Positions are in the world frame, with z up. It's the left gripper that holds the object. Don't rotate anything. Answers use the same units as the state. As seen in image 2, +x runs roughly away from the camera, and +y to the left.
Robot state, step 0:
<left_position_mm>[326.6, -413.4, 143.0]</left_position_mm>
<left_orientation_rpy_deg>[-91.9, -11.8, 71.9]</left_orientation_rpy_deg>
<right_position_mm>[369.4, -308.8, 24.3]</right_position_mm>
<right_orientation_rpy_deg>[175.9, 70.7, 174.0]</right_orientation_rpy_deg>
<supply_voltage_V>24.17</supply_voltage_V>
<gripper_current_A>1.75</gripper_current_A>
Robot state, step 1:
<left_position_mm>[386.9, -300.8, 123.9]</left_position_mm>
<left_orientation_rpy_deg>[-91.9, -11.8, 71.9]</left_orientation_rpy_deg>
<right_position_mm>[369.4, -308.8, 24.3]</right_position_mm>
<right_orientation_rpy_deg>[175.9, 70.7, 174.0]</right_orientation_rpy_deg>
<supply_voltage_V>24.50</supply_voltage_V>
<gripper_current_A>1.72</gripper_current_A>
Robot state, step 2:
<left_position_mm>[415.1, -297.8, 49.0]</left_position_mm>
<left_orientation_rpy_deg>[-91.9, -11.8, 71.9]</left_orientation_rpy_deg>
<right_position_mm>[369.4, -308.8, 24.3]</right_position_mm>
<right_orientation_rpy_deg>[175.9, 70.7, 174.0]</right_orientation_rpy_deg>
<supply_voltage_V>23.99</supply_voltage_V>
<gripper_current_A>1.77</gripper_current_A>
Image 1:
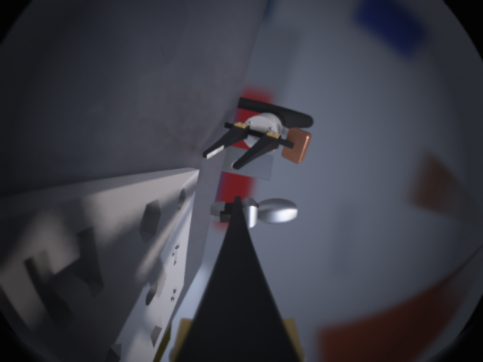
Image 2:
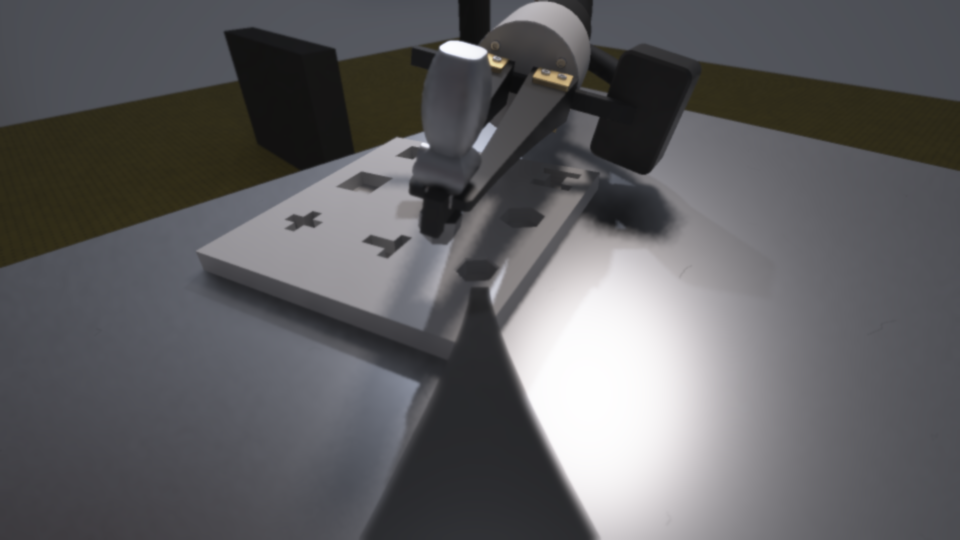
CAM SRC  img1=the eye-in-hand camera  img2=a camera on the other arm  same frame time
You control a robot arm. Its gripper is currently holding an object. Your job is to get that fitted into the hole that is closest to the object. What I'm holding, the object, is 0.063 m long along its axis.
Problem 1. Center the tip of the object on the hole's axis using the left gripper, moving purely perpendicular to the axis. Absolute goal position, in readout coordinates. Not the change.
[422.6, -311.2, 49.0]

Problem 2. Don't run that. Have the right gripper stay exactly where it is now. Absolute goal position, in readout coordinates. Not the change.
[369.4, -308.8, 24.3]

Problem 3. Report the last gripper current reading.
1.77 A
